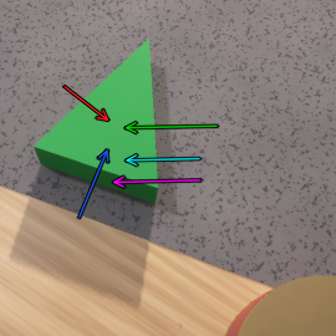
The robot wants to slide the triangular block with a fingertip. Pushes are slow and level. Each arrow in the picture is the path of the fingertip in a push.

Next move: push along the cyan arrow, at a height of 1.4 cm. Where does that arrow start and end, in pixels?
From (199, 158) to (126, 160)

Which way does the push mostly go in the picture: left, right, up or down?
left

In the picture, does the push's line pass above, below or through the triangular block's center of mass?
Below it

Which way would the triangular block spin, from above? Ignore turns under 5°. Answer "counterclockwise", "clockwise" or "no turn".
clockwise
